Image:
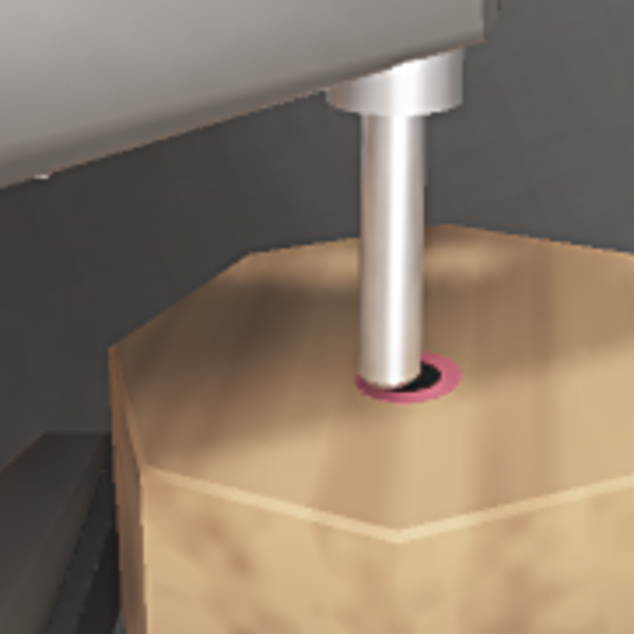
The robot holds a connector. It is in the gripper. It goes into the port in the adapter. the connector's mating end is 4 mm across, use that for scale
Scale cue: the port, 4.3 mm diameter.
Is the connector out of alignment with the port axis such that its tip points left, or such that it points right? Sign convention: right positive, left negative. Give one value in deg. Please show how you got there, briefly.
Tip at [389, 379]
10 mm back along its center line: [392, 224]
If it were straight, that would be at [386, 229]
The difference has a component of 5.3 px right
At about 16.03 px/mm, that's 5.3 / 16.03 = 0.3 mm
Its back end leans asin(0.3 / 10) = 2° that way, so its tip points left
Final answer: -2
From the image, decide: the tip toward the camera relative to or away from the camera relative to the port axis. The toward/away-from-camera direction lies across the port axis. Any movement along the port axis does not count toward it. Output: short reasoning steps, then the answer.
Tip at [389, 379], port at [408, 377]
Gap along the axis ≈ 0.9 mm
Pushed straight in, it lands at [389, 392]
Its miss has a component of 14.7 px toward the camera
Scale that way ≈ 7.7 px/mm
Offset = 14.7 / 7.7 = 1.9 mm
Final answer: toward
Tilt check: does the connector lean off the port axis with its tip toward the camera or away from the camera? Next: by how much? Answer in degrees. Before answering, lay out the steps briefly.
Tip at [389, 379]
10 mm back along its center line: [392, 224]
If it were straight, that would be at [386, 229]
The difference has a component of 4.8 px away from the camera
At about 6.15 px/mm, that's 4.8 / 6.15 = 0.8 mm
Its back end leans asin(0.8 / 10) = 5° that way, so its tip points toward the camera
Final answer: toward, 5°
